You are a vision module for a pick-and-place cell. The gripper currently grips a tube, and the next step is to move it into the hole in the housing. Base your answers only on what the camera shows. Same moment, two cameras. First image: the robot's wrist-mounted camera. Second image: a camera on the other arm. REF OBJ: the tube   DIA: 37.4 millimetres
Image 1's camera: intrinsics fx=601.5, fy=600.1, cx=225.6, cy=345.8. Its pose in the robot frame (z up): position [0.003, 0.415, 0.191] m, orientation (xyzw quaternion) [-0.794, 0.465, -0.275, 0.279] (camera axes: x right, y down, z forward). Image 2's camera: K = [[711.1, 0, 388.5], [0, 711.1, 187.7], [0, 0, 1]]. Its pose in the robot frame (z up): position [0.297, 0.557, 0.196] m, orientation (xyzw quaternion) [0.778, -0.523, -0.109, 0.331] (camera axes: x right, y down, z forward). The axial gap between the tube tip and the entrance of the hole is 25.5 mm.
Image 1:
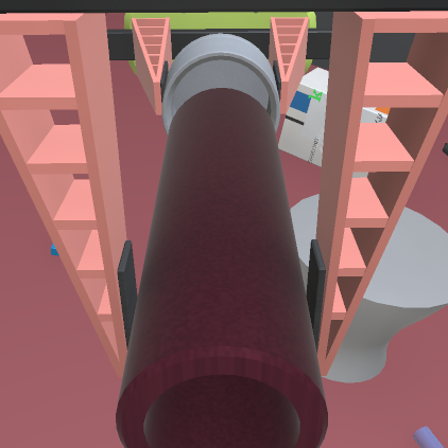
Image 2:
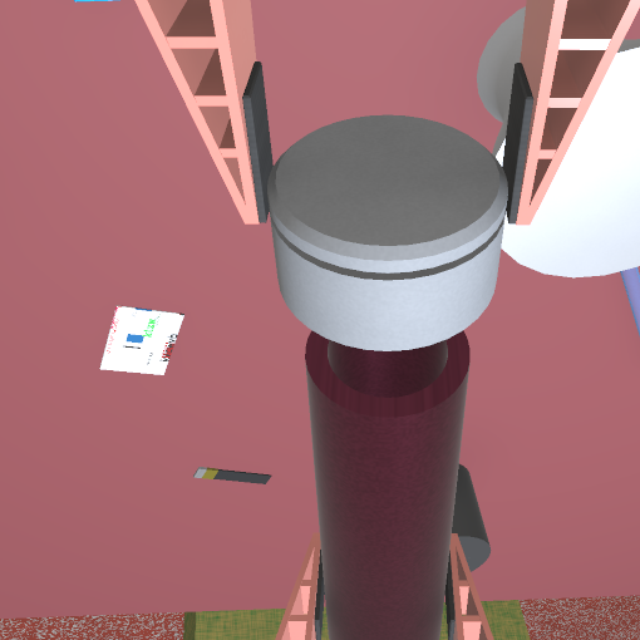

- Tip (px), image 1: (222, 144)
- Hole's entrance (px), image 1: (221, 114)
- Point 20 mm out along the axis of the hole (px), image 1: (221, 136)
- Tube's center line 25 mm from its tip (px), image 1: (222, 174)
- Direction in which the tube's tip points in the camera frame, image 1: [-0.01, -0.64, 0.77]
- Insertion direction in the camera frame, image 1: [-0.01, -0.67, 0.74]
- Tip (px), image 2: (387, 348)
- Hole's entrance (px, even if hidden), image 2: (387, 267)
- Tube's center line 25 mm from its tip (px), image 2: (386, 419)
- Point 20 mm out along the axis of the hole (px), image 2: (387, 333)
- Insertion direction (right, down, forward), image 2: [0.00, -0.80, -0.60]
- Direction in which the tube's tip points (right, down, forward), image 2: [0.01, -0.82, -0.57]
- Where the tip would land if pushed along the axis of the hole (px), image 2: (388, 266)
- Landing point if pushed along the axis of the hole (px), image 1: (221, 116)

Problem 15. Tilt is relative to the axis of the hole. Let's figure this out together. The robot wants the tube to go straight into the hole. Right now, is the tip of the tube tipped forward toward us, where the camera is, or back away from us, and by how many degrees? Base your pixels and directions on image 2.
Back away from us, 2 degrees.

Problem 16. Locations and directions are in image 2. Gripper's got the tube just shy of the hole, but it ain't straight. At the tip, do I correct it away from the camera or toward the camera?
Toward

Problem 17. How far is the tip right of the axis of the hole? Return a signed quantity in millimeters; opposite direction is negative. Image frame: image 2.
0

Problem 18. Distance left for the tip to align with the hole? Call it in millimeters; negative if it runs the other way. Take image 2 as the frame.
0

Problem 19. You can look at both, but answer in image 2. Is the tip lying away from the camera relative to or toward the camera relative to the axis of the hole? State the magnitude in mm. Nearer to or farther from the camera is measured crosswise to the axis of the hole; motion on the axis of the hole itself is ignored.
0 mm

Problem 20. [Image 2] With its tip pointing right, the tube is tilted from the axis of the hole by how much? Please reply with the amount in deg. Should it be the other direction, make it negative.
0

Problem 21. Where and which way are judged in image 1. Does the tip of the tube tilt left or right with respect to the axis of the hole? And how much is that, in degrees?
0°
